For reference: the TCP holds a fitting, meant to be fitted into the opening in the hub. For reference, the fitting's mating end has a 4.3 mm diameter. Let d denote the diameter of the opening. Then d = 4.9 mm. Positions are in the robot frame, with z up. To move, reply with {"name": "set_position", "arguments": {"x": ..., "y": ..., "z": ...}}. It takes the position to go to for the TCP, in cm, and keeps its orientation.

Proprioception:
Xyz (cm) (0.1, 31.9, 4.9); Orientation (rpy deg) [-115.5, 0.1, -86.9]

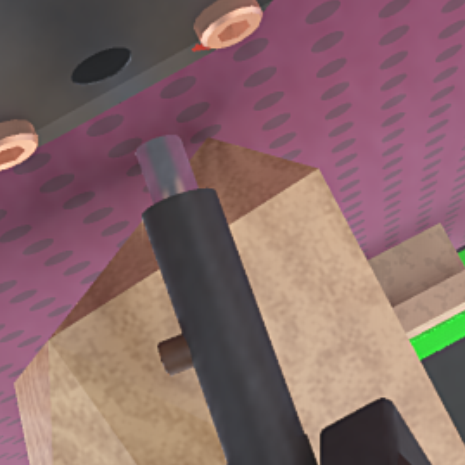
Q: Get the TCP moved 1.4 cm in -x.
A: {"name": "set_position", "arguments": {"x": -1.3, "y": 31.9, "z": 4.9}}
